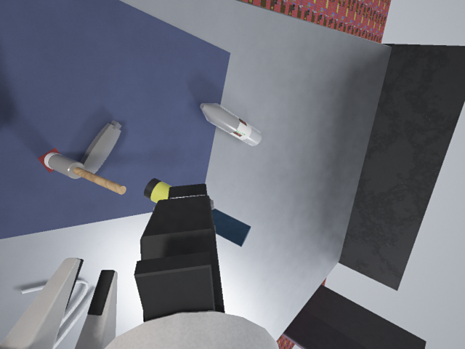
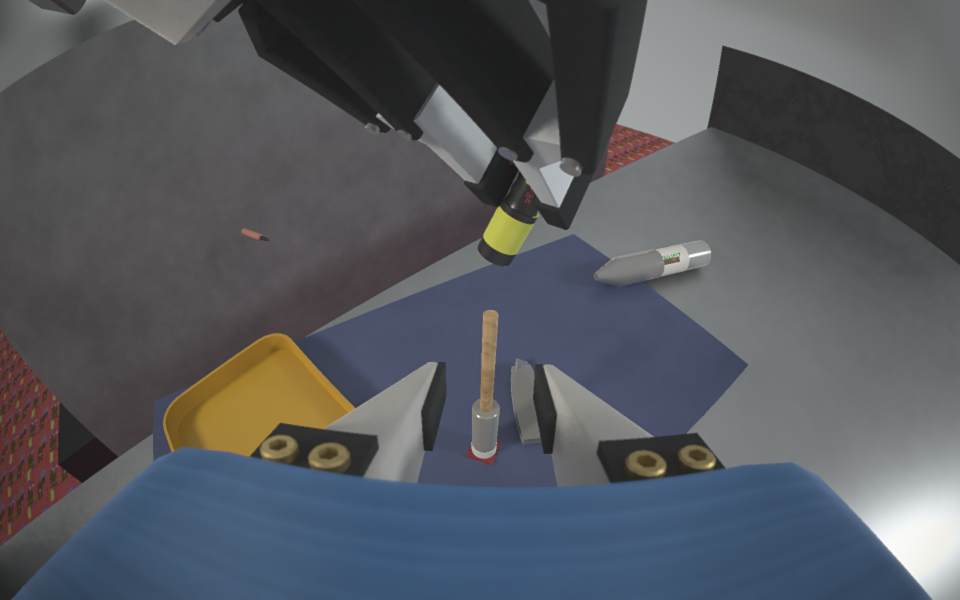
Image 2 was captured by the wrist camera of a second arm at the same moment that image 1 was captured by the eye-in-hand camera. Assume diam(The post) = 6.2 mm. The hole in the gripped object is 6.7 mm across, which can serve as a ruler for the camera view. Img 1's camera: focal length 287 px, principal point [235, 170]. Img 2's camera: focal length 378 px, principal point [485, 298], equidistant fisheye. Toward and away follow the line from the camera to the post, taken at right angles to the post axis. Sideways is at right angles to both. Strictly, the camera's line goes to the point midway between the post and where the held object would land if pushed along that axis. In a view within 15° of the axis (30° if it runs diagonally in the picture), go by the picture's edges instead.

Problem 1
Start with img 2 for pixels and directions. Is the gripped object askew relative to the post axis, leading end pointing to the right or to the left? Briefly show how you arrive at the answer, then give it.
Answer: Leading end at [494, 254]
20 mm back along its center line: [517, 212]
If it were straight, that would be at [496, 206]
The difference has a component of 21.7 px to the right
At about 2.76 px/mm, that's 21.7 / 2.76 = 7.9 mm
Its rear end leans asin(7.9 / 20) = 23° that way, so its leading end points to the left
=> Left
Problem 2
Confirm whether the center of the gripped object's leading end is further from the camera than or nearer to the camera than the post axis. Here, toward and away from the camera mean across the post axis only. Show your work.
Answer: Img 2: leading end at [494, 254], post at [490, 314]
Img 1: leading end at [150, 187], post at [122, 190]
Let g be the gap along the axis, d the offset away from img 2's camera, and s the offset to the right in img 2
s ≈ 0.2 mm
In img 2 it looks 23.2 mm out along the axis: 0.78 g + 0.63 d = 23.2
In img 1 it looks -9.1 mm across the axis (down is positive): -0.99 d + 0.16 s = -9.1
Solving: g = 22.3 mm, d = 9.2 mm
=> Further
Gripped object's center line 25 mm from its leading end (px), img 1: [181, 203]
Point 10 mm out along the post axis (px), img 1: [131, 194]
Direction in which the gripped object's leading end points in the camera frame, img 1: [-0.89, -0.42, 0.18]
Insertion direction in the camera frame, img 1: [-0.82, -0.23, 0.53]
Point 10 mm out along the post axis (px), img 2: [491, 294]
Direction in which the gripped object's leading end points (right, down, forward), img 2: [-0.42, 0.72, 0.56]
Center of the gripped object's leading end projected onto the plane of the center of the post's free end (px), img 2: [491, 300]
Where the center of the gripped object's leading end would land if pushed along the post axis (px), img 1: [129, 179]
